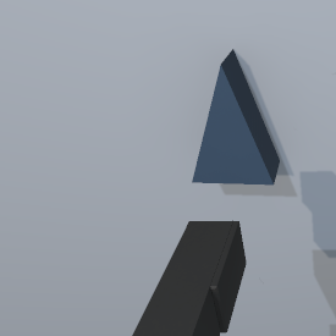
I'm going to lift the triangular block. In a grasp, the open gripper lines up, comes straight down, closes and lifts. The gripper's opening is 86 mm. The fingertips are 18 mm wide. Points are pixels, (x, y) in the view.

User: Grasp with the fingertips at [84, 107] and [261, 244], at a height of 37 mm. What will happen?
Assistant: The fingers miss it, and close on air.
